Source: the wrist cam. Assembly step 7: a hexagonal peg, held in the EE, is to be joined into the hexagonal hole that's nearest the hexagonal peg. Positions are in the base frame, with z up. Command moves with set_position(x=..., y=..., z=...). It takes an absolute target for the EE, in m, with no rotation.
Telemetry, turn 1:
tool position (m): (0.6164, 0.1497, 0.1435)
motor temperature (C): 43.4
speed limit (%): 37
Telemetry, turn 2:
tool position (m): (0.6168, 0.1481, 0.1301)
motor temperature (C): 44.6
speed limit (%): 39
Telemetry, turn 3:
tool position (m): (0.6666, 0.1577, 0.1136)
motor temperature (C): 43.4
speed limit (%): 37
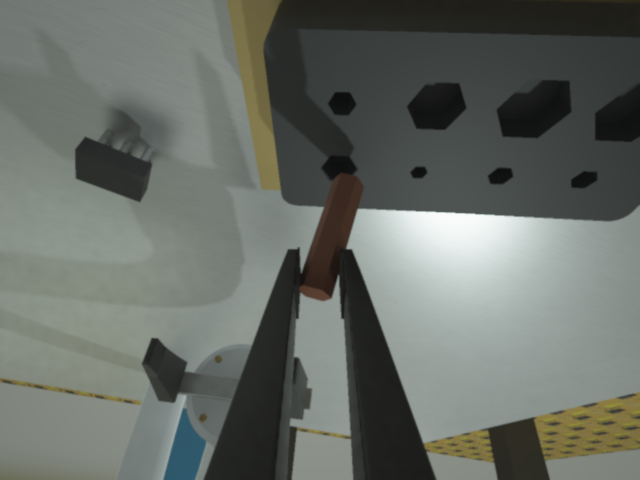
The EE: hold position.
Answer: set_position(x=0.6666, y=0.1577, z=0.1136)
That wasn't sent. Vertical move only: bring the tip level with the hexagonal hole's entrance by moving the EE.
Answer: set_position(x=0.6666, y=0.1577, z=0.1048)
